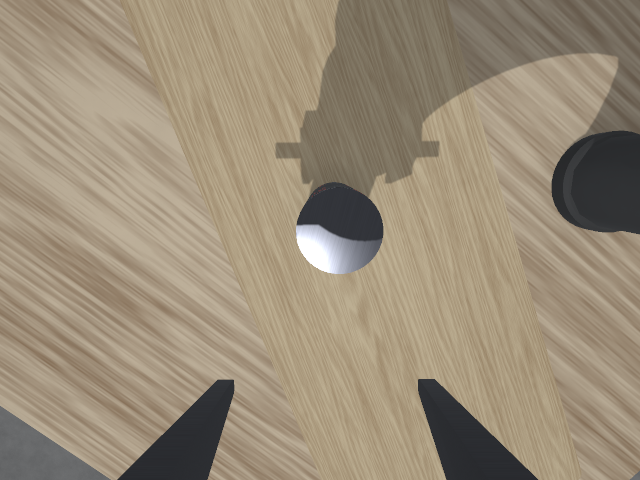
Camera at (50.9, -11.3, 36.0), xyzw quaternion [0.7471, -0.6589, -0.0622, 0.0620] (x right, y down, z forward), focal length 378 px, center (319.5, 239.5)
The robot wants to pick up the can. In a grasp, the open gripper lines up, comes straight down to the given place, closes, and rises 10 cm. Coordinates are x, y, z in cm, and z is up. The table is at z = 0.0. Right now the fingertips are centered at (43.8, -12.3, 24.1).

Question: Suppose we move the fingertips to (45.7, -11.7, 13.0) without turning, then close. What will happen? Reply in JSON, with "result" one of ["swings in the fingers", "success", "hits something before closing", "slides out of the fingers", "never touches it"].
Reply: {"result": "hits something before closing"}

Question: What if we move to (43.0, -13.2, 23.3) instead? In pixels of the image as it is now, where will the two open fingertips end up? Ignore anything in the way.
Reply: (261, 397) and (433, 396)

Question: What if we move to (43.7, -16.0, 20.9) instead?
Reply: (337, 356) and (485, 355)

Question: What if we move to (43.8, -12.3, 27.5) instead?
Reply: (202, 458) and (450, 458)

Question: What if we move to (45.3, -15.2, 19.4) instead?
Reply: (324, 306) and (461, 306)

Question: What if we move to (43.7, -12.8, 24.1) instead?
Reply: (249, 391) and (433, 391)

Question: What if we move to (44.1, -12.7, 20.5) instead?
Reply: (263, 335) and (408, 334)
